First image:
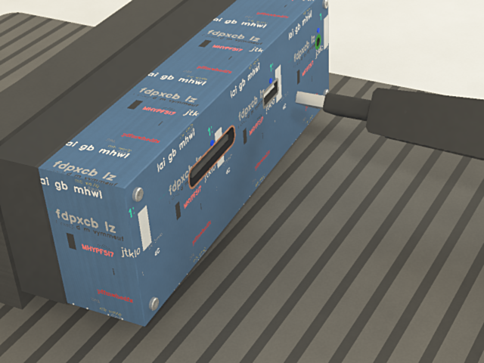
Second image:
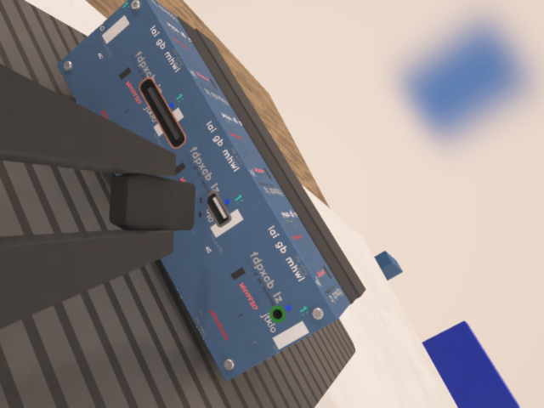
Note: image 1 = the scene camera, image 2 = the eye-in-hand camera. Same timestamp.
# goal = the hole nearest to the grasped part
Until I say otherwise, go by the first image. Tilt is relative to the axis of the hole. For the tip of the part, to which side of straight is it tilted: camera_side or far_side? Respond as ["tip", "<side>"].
["tip", "far_side"]

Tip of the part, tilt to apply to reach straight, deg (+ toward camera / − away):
2°

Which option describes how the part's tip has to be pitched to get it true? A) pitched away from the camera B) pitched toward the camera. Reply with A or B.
B

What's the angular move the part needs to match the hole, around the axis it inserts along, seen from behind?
34 degrees counterclockwise

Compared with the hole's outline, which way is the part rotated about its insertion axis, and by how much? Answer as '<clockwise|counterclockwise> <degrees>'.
clockwise 34

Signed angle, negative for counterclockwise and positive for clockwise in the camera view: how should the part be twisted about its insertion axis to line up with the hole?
-34°
